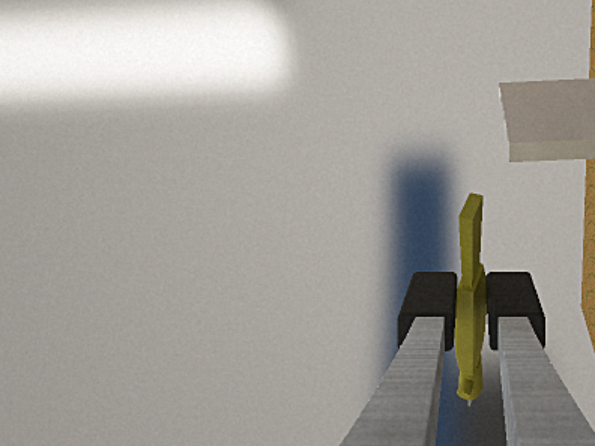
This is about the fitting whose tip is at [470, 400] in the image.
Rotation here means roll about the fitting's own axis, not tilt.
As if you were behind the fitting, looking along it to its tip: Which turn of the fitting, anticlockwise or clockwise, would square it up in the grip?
Anticlockwise
